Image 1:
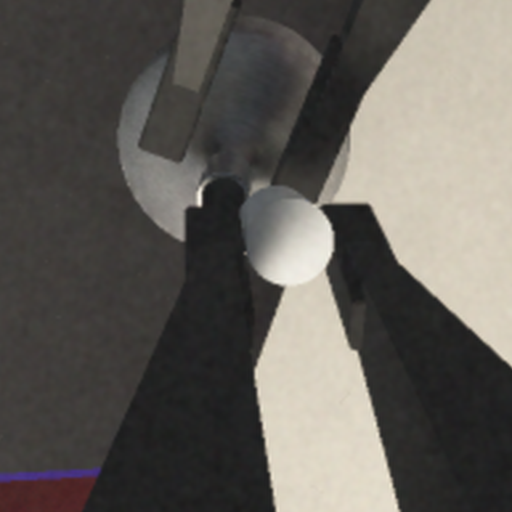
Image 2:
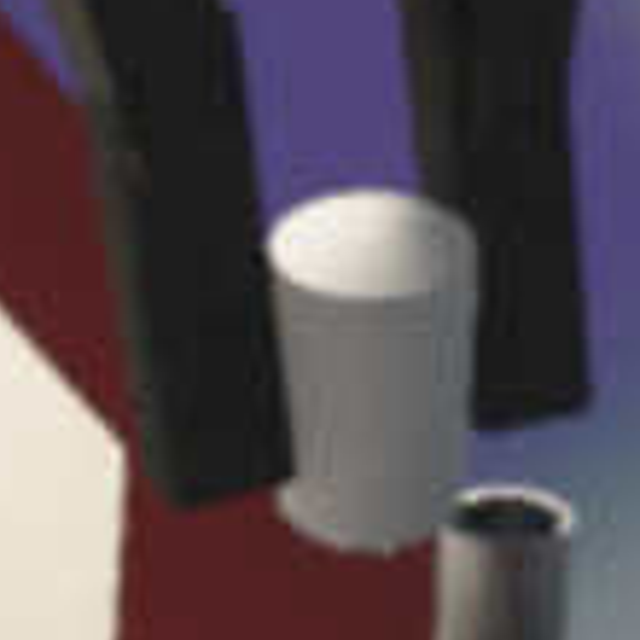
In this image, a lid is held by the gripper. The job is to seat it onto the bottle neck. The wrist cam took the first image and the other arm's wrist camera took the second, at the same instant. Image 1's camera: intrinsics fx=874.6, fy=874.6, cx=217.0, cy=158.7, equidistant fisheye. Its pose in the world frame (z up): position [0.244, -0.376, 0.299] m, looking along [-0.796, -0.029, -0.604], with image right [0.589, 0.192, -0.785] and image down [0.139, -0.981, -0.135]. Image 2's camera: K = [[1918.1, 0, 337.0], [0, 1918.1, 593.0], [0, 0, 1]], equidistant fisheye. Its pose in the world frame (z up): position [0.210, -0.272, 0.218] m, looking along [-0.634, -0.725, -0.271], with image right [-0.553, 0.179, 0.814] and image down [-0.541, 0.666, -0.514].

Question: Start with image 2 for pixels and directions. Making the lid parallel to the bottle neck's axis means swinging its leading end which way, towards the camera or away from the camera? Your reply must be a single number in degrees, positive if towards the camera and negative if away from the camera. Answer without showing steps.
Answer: 14
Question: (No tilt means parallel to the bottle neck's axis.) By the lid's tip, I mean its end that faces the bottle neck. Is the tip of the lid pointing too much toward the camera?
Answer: No
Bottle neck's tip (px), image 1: (223, 198)
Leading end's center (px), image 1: (275, 223)
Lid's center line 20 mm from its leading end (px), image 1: (287, 238)
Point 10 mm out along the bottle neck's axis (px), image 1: (220, 215)
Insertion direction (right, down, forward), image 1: [0.07, -0.28, 0.96]
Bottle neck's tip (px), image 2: (508, 516)
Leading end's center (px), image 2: (371, 492)
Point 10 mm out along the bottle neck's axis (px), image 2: (514, 405)
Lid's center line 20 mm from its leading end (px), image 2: (373, 288)
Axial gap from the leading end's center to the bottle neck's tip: 1.9 mm
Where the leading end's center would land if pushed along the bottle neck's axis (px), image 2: (370, 513)
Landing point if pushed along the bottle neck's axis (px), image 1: (275, 220)
